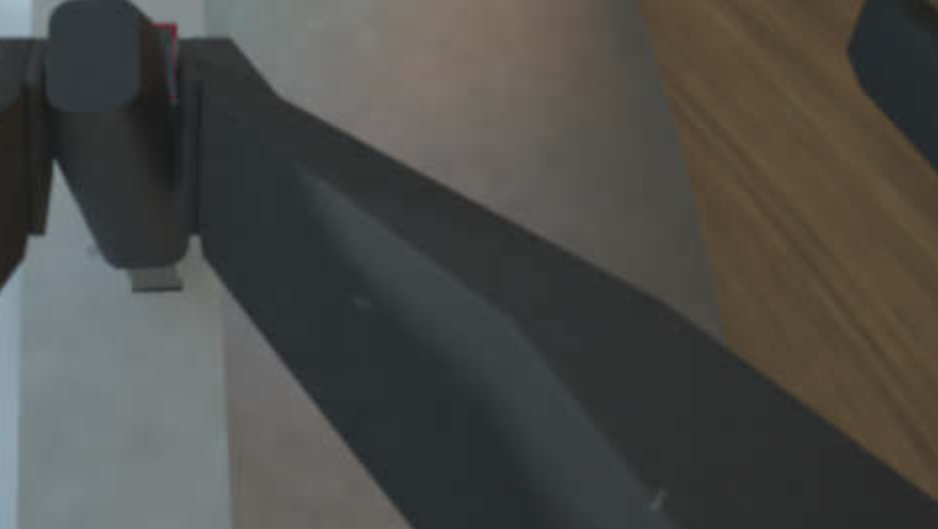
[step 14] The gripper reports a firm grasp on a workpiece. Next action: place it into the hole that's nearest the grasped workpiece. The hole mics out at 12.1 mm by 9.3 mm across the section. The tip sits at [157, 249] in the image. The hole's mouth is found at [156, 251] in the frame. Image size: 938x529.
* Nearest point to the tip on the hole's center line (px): [156, 249]
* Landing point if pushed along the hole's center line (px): [156, 251]
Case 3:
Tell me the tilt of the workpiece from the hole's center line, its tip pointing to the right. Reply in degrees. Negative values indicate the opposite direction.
+8
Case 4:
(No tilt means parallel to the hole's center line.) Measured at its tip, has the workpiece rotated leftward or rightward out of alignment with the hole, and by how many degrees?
Rightward, 8°
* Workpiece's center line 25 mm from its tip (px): [134, 179]
